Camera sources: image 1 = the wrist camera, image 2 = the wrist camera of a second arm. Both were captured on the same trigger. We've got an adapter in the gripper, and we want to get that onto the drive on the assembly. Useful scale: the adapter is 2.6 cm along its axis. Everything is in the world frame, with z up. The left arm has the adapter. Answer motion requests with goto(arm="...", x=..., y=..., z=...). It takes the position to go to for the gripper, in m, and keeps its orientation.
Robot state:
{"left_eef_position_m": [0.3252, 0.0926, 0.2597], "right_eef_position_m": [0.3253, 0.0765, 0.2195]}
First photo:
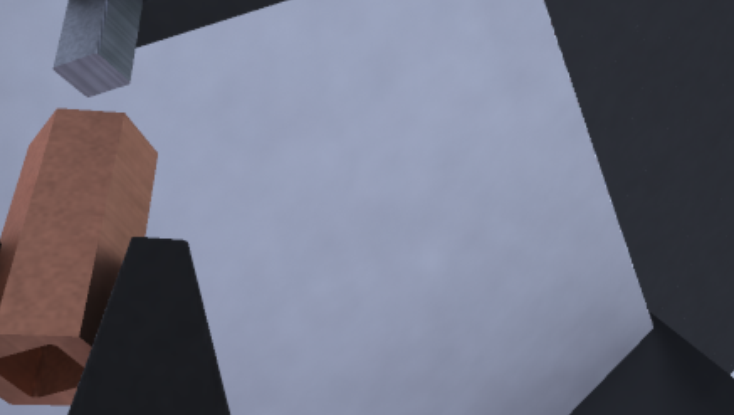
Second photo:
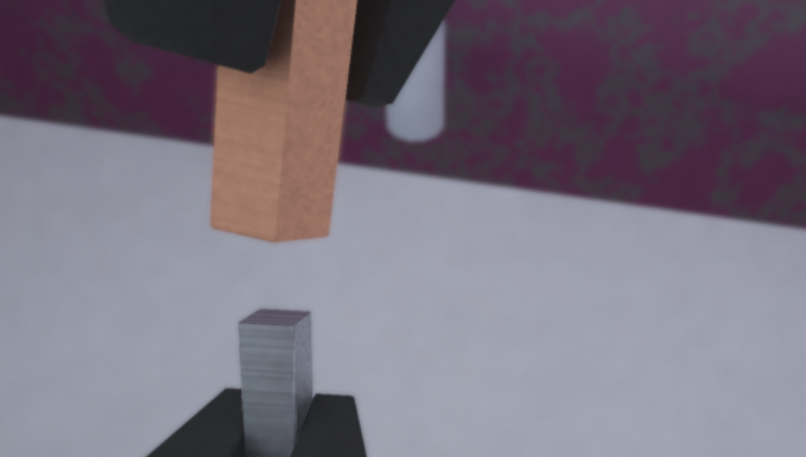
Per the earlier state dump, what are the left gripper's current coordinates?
[0.3252, 0.0926, 0.2597]
